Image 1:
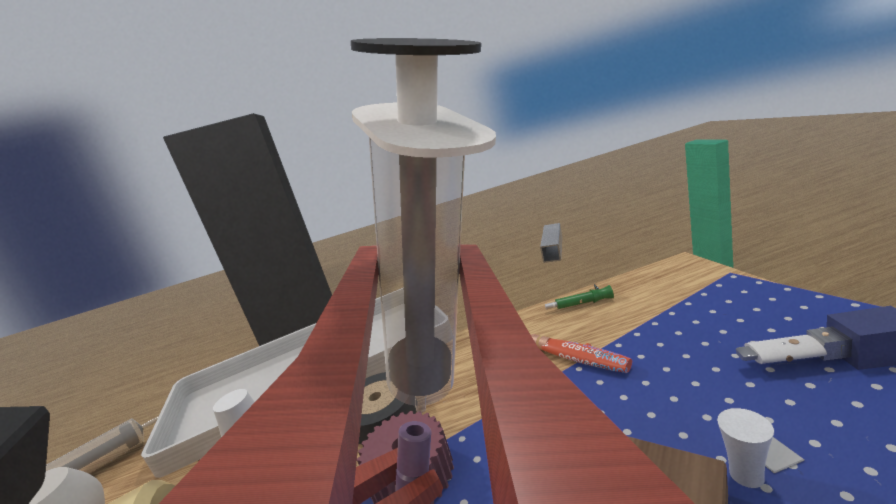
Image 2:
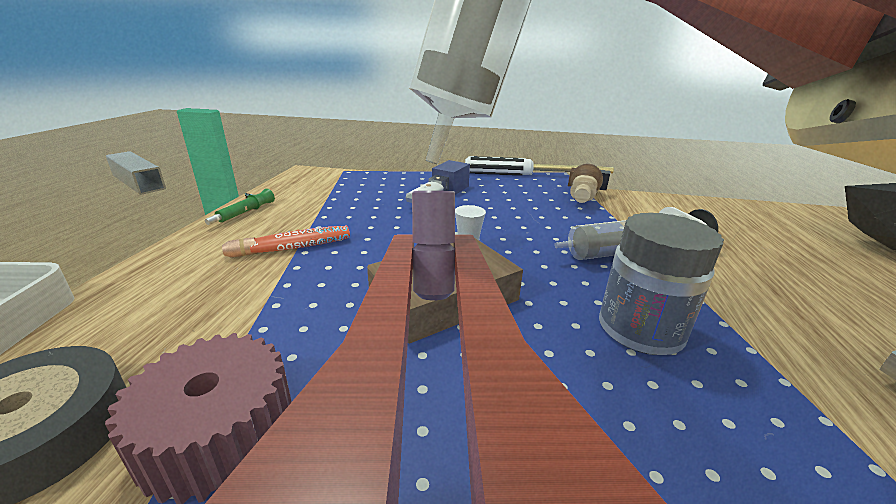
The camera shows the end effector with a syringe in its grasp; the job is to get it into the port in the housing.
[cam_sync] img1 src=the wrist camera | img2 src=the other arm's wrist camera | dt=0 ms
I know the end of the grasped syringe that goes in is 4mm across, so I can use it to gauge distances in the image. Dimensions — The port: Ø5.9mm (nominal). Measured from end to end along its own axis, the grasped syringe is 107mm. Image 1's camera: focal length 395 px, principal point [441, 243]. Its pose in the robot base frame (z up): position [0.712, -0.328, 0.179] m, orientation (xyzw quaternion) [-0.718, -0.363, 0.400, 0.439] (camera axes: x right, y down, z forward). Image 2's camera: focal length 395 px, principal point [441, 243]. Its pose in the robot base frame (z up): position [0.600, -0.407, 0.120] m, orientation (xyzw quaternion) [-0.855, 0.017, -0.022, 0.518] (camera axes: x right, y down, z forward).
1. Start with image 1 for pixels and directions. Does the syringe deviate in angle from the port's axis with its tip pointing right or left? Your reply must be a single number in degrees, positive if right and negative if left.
3

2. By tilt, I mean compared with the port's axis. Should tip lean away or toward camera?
toward

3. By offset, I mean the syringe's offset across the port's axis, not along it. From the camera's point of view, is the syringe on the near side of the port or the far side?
The far side.

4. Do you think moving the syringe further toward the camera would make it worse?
No
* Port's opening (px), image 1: [415, 430]
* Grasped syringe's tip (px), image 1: [420, 408]
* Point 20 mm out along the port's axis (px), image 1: [418, 373]
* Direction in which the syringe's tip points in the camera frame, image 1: [-0.02, 0.87, 0.50]
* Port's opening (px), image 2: [433, 190]
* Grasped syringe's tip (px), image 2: [431, 162]
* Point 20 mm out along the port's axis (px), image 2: [433, 107]
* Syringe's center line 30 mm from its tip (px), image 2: [471, 36]
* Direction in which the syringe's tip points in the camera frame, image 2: [-0.31, 0.91, 0.28]
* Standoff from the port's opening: 7.1 mm
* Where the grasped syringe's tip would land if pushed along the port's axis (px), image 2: [431, 190]
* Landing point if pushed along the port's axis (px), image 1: [419, 428]

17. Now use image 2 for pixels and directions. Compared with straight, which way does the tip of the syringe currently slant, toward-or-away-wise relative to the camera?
Away from the camera

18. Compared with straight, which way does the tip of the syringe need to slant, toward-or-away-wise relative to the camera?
Toward the camera
